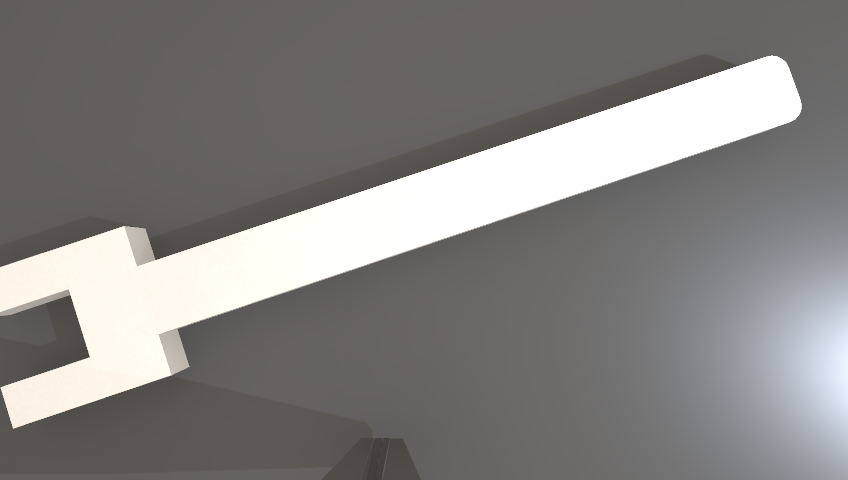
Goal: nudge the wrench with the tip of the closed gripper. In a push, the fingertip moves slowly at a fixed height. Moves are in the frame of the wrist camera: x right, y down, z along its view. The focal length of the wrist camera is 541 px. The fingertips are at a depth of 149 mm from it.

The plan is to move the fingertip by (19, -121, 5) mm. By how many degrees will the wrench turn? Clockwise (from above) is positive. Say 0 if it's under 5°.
-26
